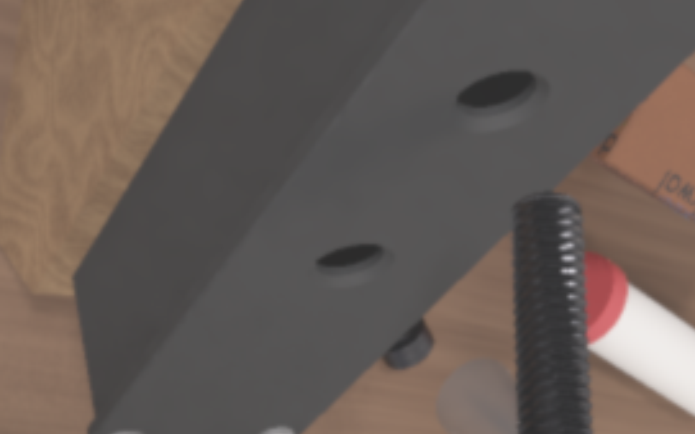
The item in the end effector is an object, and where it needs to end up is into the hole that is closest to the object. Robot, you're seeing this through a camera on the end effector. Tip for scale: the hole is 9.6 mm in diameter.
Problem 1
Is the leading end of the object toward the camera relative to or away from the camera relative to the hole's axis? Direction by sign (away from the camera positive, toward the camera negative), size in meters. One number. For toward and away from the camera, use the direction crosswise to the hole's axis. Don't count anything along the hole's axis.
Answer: -0.0031
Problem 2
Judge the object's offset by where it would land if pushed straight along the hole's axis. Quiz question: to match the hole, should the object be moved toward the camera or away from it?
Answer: Away from it
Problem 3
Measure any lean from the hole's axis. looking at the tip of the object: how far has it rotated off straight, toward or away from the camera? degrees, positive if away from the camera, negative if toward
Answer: +5°
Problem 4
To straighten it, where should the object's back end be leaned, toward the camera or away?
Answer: It should be leaned away from the camera.
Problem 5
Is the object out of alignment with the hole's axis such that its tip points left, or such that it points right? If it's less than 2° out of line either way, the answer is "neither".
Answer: right
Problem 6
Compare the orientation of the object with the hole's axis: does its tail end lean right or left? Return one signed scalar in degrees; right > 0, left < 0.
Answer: -13
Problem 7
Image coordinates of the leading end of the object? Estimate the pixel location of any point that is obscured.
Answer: (546, 209)
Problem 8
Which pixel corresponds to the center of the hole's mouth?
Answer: (499, 102)
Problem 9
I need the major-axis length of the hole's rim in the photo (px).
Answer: 83
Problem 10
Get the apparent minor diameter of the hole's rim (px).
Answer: 43
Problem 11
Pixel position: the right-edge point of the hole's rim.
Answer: (539, 89)
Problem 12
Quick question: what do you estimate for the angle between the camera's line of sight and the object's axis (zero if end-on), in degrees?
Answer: 59
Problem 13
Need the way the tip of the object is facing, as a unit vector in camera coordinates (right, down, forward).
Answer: [0.00, -0.90, 0.43]
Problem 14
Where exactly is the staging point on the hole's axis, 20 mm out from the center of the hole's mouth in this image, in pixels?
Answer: (545, 252)
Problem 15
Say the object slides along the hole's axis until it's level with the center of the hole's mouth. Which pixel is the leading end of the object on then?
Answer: (507, 84)
